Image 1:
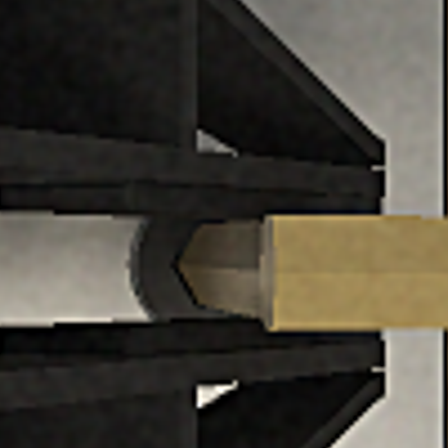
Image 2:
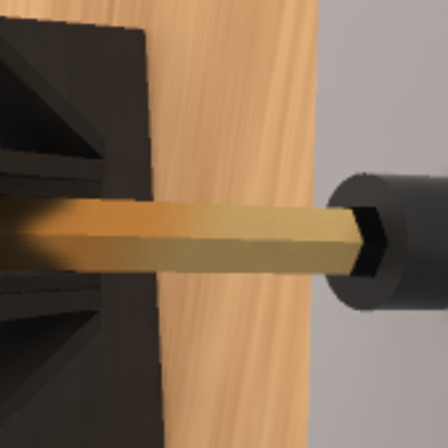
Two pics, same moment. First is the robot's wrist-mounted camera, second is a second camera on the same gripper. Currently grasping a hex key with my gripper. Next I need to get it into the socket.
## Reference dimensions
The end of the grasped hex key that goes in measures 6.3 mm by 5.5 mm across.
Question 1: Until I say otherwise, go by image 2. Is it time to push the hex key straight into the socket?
Yes. It's lined up and straight, so slide it straight in.
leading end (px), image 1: (221, 264)
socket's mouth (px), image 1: (219, 264)
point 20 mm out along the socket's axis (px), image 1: (253, 264)
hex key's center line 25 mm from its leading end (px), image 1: (266, 267)
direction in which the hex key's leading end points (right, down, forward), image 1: [-0.18, -0.01, 0.98]
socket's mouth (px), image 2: (362, 241)
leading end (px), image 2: (342, 241)
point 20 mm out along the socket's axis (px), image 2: (166, 238)
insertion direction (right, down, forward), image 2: [0.85, 0.02, 0.52]
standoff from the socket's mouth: 2.3 mm
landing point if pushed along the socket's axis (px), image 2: (362, 241)
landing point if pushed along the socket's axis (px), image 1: (218, 264)
